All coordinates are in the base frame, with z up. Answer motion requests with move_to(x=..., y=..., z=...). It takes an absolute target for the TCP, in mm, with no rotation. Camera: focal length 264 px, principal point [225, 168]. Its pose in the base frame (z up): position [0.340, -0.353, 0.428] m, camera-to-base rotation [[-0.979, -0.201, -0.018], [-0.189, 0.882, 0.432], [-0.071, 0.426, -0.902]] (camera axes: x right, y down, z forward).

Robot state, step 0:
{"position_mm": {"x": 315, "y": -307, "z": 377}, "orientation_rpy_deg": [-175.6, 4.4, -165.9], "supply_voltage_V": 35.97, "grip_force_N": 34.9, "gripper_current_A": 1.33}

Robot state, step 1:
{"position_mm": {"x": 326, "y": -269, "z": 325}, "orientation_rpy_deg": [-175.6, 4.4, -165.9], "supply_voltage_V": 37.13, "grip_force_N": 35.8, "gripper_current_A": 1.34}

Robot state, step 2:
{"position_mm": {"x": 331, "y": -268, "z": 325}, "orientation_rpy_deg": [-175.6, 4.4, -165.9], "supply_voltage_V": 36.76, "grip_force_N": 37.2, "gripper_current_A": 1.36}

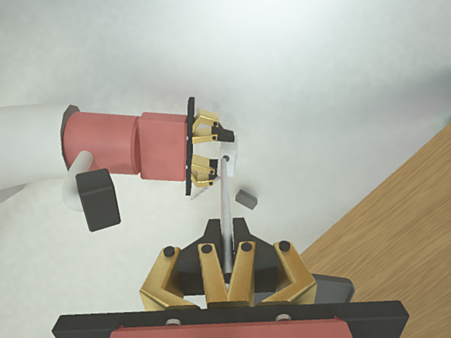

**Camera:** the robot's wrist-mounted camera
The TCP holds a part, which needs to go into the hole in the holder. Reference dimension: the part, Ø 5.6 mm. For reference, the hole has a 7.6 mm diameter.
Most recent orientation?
[-175.6, 4.4, -165.9]
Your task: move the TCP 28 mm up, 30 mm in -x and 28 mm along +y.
move_to(x=301, y=-240, z=353)
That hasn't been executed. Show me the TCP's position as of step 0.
{"x": 315, "y": -307, "z": 377}
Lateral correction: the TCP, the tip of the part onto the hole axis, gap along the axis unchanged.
move_to(x=329, y=-265, z=325)
